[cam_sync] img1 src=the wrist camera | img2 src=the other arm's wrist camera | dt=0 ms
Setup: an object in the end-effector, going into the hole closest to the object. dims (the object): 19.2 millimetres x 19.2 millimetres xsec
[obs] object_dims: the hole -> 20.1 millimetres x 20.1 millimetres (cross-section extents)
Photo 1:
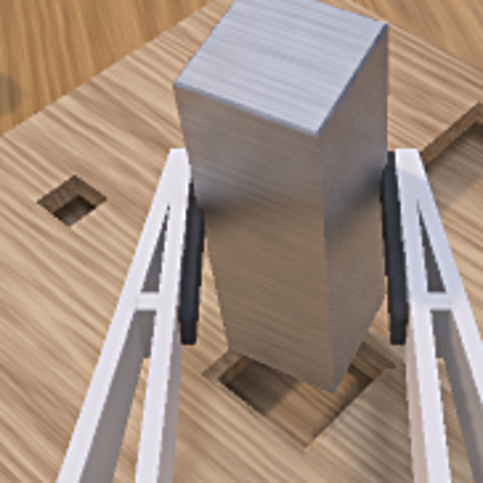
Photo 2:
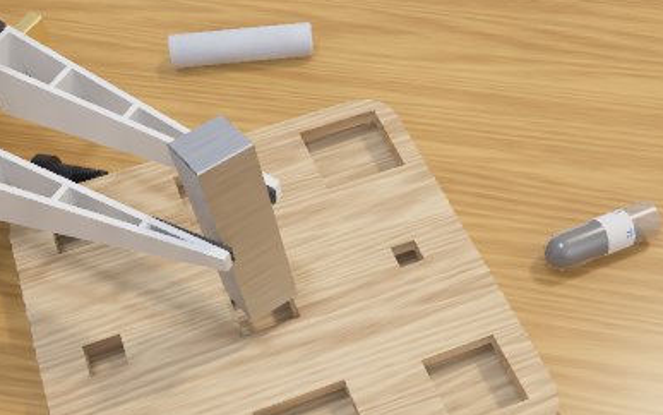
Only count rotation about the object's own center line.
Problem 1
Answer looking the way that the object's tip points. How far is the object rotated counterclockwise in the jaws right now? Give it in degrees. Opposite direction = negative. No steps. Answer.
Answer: -27
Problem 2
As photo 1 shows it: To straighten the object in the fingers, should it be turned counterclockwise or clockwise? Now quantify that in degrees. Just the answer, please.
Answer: counterclockwise, 27°
